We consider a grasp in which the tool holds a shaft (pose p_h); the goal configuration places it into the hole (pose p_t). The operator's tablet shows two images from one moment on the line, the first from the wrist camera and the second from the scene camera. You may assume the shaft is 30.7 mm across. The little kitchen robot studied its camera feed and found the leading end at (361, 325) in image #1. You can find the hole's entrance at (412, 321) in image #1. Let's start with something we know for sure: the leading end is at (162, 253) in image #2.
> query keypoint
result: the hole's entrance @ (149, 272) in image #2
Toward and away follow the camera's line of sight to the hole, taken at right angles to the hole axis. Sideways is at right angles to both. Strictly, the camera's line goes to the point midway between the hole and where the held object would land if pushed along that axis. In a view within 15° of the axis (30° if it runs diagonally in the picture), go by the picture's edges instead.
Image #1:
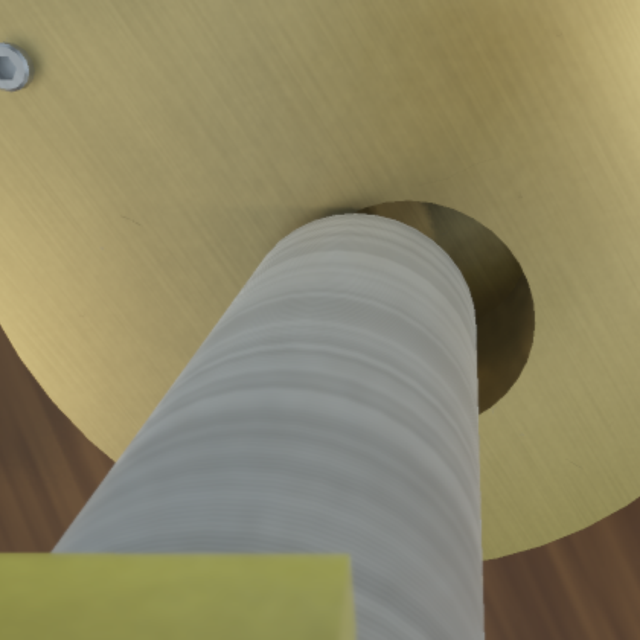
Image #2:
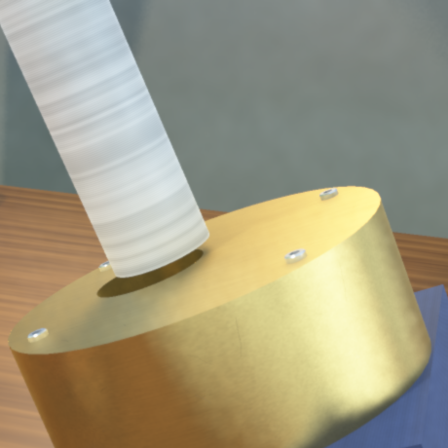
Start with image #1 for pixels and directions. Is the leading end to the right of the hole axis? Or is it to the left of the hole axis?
left

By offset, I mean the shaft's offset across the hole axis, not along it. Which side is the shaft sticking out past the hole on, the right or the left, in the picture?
left

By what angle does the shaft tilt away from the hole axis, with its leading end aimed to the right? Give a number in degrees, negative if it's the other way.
-2

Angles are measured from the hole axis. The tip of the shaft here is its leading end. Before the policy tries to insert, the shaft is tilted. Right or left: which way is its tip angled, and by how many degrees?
Left, 2 degrees

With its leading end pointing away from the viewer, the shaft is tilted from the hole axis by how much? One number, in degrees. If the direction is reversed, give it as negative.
1

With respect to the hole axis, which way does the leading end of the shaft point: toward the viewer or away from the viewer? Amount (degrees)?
1 degree away

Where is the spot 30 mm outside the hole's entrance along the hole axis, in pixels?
(385, 417)

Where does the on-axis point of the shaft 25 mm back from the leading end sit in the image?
(337, 405)

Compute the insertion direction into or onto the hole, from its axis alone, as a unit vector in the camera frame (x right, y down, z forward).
[-0.01, -0.40, 0.92]

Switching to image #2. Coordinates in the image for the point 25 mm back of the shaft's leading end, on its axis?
(128, 177)

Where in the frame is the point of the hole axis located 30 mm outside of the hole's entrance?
(111, 178)

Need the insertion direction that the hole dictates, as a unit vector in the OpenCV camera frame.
[0.36, 0.90, 0.23]

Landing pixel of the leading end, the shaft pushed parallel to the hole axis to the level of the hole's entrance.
(166, 263)

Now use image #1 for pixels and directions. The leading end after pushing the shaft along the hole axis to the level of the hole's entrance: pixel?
(365, 317)
